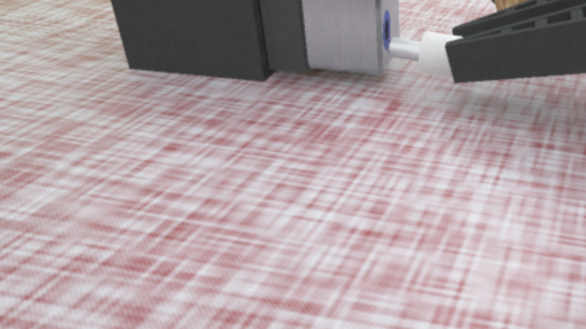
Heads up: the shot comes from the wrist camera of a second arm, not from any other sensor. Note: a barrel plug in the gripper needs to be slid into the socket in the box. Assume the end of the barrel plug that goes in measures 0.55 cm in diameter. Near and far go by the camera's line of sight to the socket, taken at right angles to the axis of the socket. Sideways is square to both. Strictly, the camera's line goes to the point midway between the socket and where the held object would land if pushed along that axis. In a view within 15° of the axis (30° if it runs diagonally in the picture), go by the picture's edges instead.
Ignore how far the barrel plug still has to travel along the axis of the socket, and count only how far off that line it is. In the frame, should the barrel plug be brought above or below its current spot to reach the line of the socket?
Above
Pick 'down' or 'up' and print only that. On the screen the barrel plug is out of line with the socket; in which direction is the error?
down
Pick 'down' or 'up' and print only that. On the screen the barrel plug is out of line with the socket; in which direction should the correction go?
up
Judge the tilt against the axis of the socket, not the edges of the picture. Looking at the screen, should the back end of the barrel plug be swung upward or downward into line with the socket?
upward
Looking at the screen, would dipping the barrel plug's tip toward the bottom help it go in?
Yes
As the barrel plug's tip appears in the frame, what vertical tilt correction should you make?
Tip tilted down
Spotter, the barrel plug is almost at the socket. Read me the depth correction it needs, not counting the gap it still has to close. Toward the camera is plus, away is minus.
-3 mm
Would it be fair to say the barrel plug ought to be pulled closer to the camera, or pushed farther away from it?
pushed
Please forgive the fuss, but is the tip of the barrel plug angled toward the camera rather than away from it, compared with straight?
No
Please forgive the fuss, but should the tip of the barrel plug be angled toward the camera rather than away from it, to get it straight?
Yes
